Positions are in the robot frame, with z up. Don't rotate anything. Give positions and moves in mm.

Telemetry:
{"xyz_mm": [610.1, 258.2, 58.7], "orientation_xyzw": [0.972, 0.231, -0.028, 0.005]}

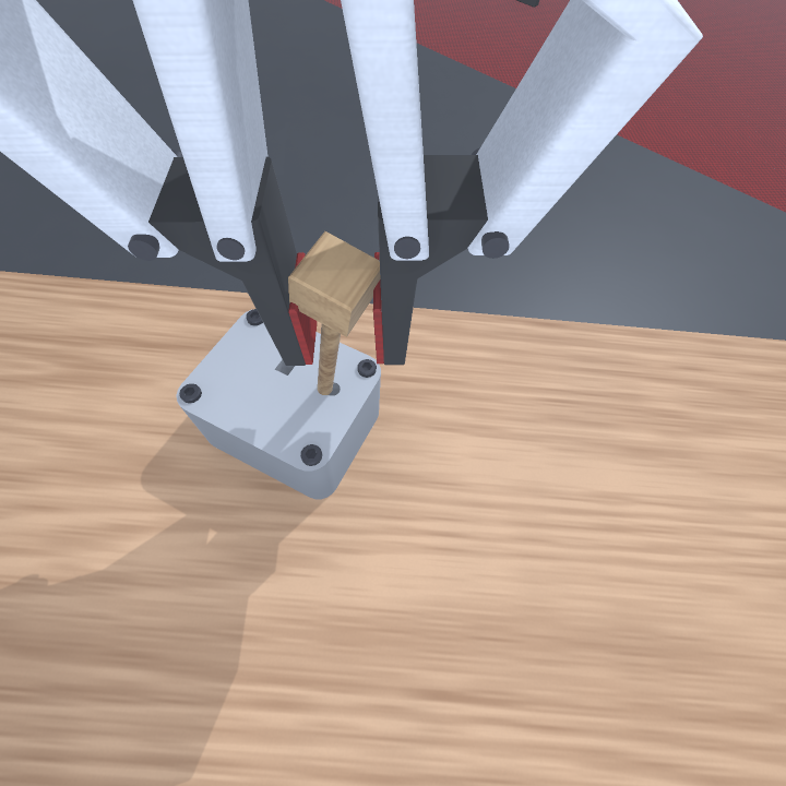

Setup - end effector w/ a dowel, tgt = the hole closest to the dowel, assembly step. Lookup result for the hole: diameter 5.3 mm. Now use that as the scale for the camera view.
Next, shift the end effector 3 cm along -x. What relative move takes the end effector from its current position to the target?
[-30.0, 0.0, 0.0]
